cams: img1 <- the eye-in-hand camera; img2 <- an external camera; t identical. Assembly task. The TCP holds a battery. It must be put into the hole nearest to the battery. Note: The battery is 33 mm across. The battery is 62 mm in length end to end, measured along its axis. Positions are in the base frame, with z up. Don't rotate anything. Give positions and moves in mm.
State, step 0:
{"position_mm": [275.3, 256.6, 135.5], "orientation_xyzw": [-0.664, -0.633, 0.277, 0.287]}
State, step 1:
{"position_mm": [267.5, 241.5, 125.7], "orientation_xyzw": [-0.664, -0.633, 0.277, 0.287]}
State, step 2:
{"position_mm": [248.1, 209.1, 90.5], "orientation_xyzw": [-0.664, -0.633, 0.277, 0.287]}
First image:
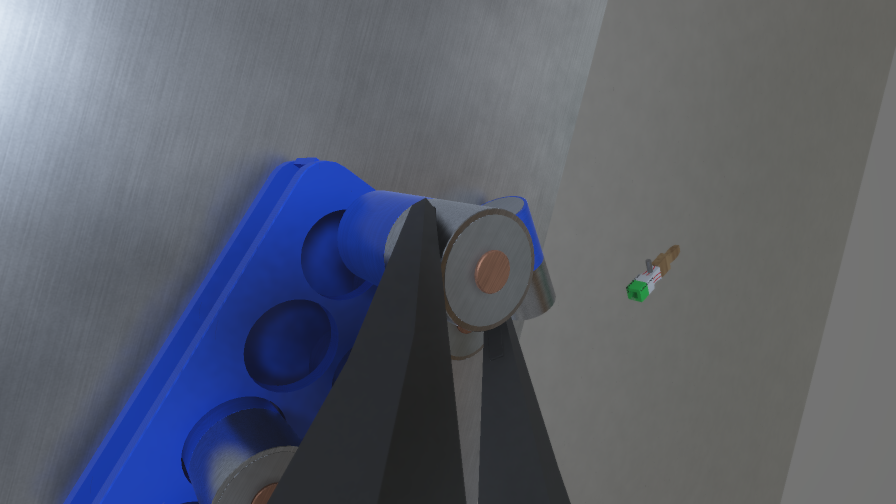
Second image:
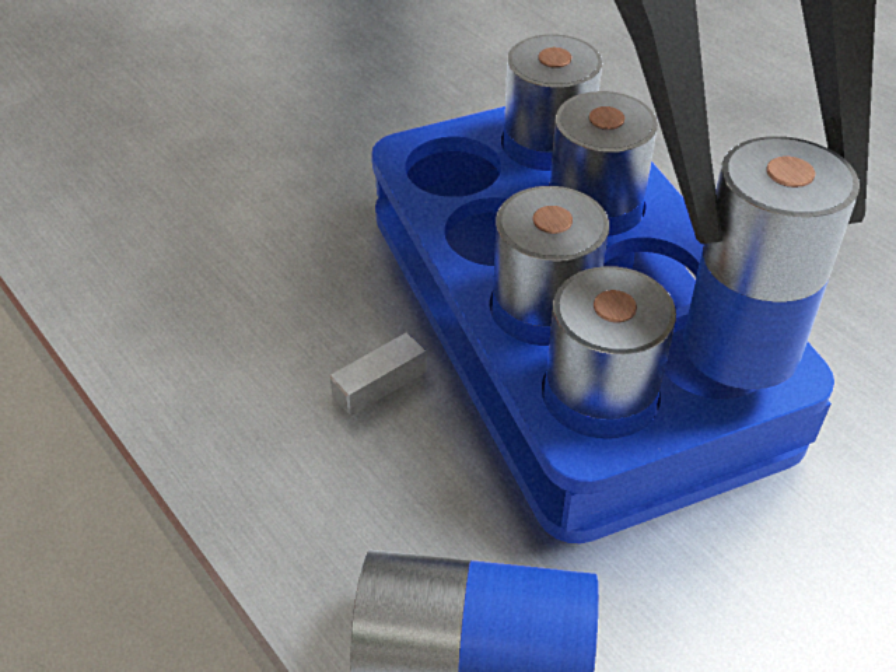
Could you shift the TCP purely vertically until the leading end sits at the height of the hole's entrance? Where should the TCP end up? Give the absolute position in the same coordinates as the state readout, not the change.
[248.1, 209.1, 76.0]

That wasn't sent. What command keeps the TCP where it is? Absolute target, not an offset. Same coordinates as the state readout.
[248.1, 209.1, 90.5]
